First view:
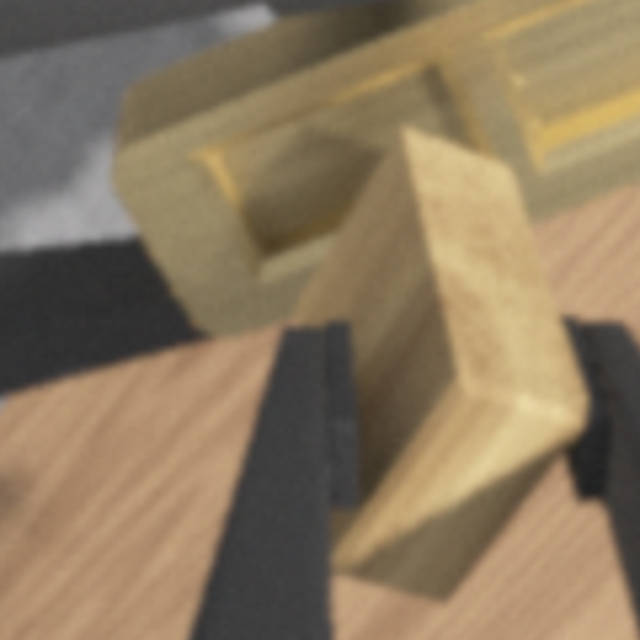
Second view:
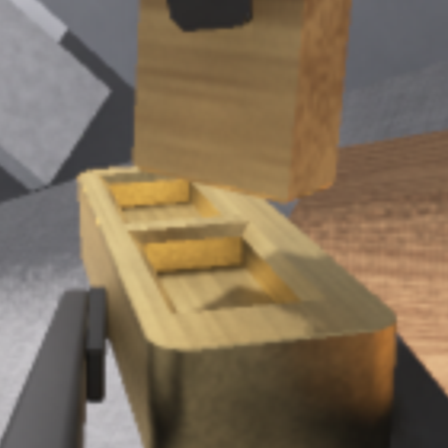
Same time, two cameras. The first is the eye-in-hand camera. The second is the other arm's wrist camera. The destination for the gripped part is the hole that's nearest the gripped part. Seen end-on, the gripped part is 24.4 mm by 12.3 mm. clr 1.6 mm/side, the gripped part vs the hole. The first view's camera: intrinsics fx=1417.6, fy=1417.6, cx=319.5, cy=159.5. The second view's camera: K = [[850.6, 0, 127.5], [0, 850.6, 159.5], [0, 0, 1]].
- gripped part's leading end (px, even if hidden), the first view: (398, 232)
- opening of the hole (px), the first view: (348, 172)
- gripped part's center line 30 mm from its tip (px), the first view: (441, 438)
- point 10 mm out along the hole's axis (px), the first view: (355, 221)
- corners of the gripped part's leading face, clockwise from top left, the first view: (404, 132), (495, 166), (393, 324), (306, 295)
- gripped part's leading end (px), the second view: (230, 179)
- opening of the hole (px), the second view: (215, 261)
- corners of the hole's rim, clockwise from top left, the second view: (140, 233), (241, 225), (308, 295), (182, 307)
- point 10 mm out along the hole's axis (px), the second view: (215, 189)
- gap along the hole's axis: 10.1 mm
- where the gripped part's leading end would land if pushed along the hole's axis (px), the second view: (230, 250)
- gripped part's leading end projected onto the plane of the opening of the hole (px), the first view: (390, 182)
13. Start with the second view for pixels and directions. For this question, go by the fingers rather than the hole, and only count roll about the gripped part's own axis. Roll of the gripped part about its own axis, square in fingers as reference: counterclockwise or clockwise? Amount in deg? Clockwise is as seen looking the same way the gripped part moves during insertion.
clockwise, 26°
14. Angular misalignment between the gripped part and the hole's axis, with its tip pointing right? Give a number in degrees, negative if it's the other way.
-4
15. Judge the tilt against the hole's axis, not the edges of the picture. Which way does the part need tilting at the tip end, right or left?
Right
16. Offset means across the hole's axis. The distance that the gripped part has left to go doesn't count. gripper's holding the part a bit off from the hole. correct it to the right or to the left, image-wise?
to the left
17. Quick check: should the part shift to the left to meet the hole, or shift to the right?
It should shift to the left.
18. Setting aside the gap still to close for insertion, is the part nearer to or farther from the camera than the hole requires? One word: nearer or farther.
farther
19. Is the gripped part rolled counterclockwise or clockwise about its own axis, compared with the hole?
counterclockwise
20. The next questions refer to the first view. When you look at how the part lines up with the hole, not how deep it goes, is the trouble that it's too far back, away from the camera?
Yes
